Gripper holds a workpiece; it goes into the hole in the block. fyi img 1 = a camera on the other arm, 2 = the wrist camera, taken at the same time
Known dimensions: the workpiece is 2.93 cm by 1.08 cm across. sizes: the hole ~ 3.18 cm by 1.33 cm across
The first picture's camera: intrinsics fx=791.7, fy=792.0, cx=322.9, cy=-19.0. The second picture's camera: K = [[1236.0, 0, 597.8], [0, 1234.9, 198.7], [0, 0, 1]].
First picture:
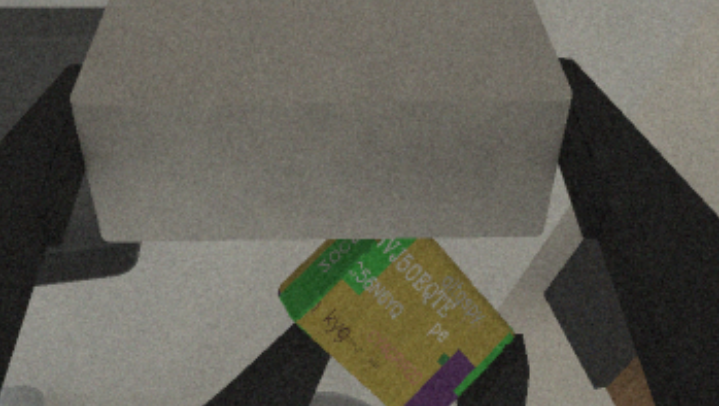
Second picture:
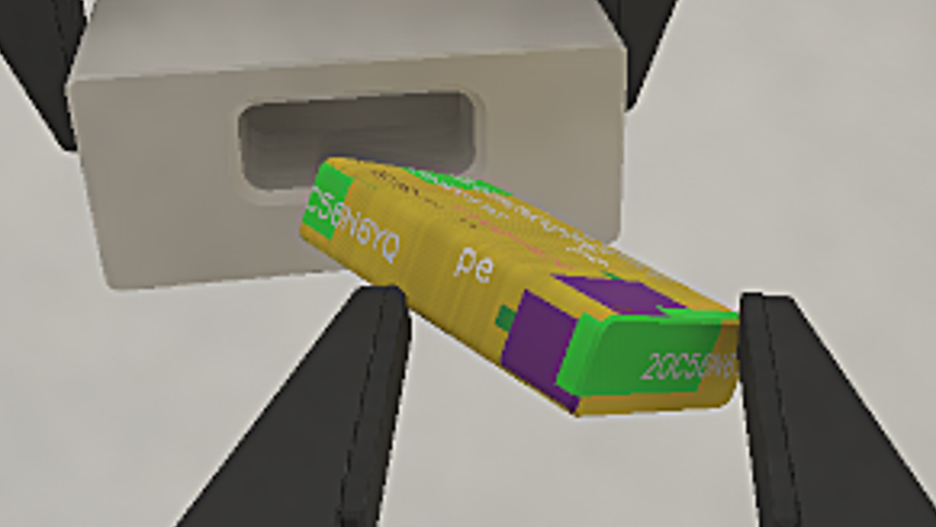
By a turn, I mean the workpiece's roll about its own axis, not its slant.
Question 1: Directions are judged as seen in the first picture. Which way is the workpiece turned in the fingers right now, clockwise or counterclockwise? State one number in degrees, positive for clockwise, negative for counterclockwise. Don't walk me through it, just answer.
-27
